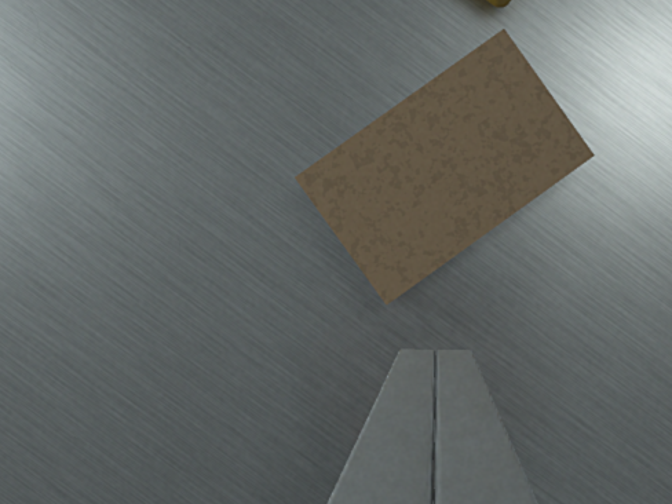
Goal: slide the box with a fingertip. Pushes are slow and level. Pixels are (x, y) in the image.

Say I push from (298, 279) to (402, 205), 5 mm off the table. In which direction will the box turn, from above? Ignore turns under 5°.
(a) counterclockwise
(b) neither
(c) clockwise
b

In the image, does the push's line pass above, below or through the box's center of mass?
Through it

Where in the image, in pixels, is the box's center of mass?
(445, 170)

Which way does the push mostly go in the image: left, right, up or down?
right
